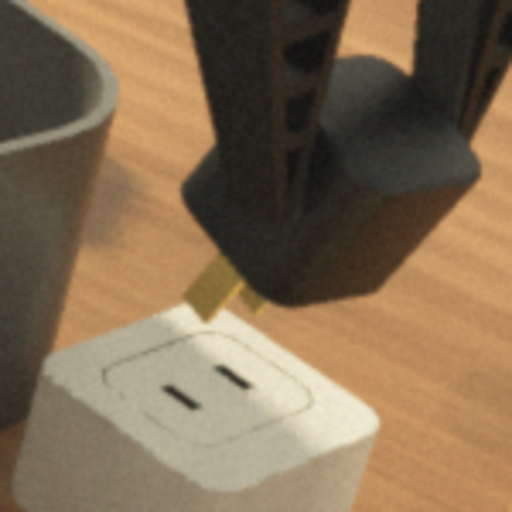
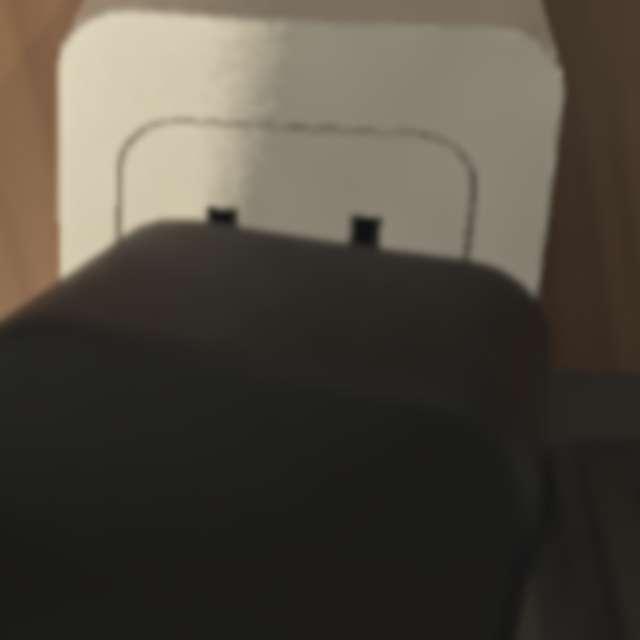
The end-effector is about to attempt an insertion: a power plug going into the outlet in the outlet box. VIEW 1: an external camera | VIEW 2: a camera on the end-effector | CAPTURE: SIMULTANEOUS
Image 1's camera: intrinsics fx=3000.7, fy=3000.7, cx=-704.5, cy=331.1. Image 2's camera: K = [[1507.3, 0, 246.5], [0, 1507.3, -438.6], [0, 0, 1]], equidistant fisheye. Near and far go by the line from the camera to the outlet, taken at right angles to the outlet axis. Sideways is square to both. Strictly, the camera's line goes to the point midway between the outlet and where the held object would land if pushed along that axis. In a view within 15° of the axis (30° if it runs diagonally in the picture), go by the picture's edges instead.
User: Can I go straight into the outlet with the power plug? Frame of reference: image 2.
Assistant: No. Tilt the power plug's back end 9° right and 18° away from the camera, pivoting on its tip. Turn it 2° counterclockwise, as seen from its back end. Move the power plug 5 mm left and 1 mm away from the camera. Then slide it straight in.

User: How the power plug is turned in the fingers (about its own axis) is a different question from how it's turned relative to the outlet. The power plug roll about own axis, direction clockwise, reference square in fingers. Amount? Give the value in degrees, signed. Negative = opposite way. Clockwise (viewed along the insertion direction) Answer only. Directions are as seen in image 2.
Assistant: +5
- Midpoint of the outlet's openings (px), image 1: [207, 387]
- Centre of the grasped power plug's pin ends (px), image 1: [220, 306]
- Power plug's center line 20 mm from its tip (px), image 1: [290, 224]
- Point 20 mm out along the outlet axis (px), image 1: [236, 289]
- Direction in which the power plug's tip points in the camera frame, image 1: [-0.36, 0.65, 0.67]
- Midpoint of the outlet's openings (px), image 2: [292, 247]
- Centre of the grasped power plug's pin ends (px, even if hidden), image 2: [341, 361]
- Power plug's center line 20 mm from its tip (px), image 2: [294, 447]
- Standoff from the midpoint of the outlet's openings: 19 mm
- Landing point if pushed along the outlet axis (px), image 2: [346, 239]
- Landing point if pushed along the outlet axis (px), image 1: [193, 398]

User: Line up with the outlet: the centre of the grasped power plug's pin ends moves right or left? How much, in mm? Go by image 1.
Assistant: 2 mm right

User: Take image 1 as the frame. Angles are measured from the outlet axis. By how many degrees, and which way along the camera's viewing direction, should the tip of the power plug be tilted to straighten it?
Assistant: 3° toward the camera

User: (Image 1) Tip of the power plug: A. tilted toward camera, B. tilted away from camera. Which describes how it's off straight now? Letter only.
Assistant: B
